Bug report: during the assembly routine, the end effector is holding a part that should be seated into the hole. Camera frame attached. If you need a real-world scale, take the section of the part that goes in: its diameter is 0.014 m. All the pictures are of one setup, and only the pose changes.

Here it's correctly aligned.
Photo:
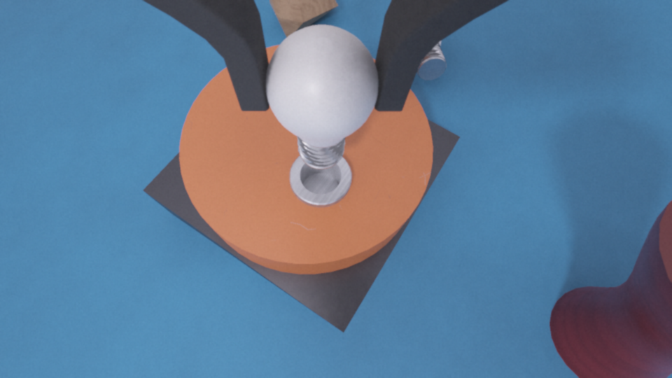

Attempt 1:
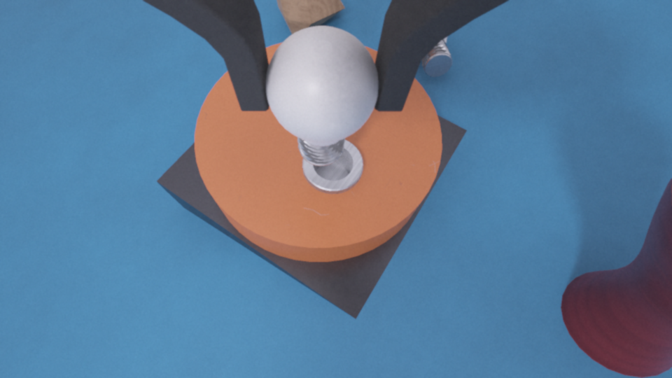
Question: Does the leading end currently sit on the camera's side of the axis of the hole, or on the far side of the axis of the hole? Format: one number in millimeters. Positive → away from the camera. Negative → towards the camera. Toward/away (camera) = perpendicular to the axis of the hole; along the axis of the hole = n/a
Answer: -5
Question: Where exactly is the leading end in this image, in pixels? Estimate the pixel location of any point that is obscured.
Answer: (321,146)
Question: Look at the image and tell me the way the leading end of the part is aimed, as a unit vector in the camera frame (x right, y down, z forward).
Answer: [-0.03, 0.35, 0.94]

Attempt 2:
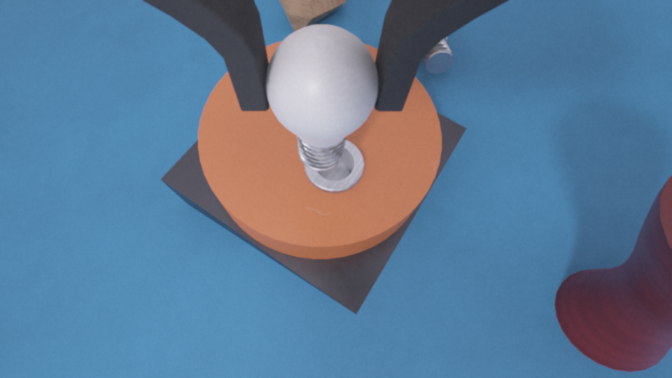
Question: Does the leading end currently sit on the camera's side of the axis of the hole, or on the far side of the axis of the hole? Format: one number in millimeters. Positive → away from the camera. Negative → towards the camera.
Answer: -7
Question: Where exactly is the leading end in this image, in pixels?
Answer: (321,151)
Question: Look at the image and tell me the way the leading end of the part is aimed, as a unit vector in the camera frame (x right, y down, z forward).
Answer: [-0.03, 0.42, 0.91]

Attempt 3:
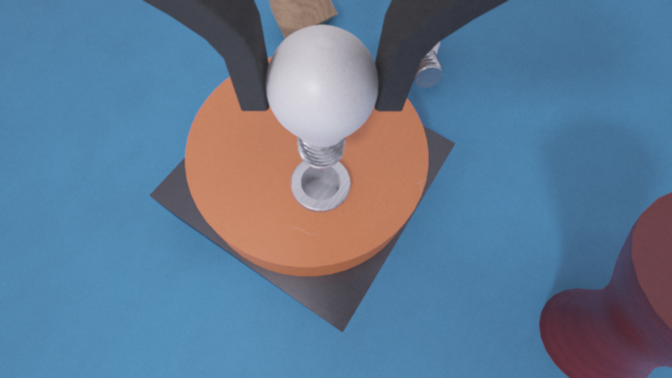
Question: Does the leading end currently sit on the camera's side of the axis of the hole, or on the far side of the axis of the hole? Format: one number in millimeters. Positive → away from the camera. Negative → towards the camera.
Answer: 0
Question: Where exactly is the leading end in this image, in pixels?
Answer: (320,149)
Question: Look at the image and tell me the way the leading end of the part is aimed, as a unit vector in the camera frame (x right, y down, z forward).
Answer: [-0.03, 0.39, 0.92]
